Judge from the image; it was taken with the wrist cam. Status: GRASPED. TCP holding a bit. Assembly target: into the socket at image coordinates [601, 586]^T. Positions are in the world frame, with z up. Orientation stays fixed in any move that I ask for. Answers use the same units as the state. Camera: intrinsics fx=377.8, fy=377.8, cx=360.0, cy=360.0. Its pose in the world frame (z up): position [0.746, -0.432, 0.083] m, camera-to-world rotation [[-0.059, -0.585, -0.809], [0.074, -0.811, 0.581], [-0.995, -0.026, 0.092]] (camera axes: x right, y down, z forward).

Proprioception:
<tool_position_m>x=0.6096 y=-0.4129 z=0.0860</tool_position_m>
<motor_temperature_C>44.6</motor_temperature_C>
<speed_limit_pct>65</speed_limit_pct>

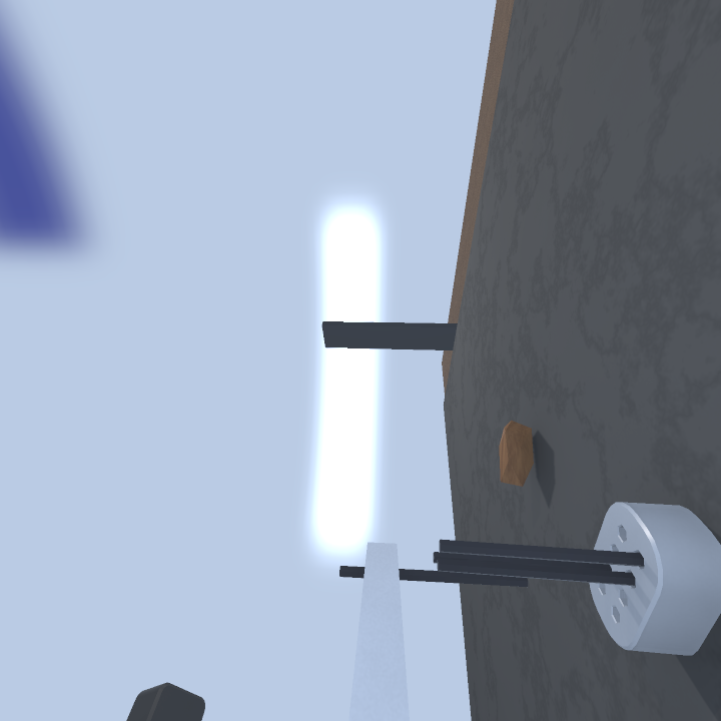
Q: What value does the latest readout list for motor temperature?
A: 44.6 C
